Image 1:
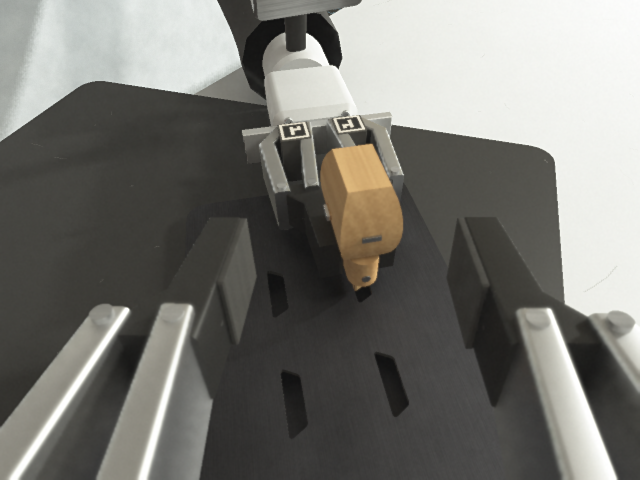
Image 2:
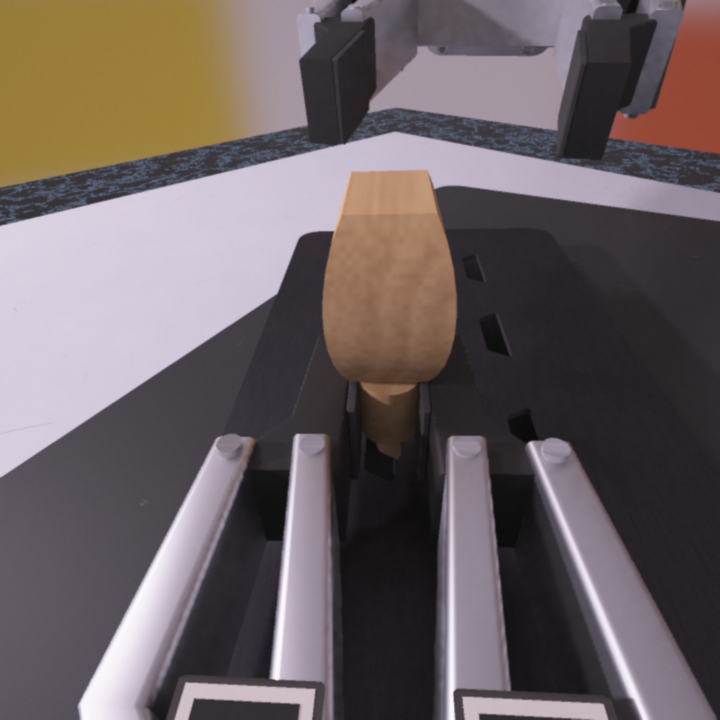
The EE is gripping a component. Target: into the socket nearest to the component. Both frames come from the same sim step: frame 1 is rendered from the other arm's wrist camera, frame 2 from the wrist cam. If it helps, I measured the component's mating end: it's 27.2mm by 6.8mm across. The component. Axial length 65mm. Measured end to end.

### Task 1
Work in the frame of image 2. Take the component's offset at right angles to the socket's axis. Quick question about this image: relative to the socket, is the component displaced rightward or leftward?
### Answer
It's displaced rightward.
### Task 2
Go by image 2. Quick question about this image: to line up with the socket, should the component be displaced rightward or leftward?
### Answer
It should be displaced leftward.
